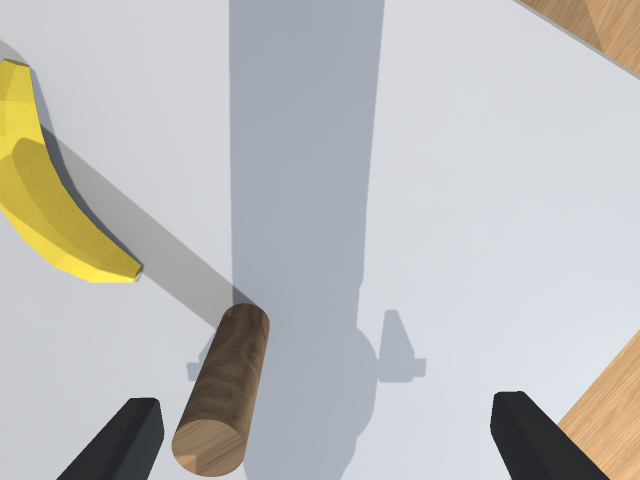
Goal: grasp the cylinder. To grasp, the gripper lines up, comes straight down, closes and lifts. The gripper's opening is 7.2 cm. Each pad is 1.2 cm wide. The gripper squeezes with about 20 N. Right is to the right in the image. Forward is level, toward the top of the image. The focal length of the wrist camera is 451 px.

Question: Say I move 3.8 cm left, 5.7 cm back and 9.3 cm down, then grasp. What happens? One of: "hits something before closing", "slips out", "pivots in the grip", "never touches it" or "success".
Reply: success

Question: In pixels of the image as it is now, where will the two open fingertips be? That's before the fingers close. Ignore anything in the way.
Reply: [160, 374] and [318, 371]

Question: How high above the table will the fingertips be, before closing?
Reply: 3.7 cm

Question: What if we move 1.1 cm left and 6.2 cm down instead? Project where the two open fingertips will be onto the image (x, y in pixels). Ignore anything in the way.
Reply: [188, 291] and [396, 287]
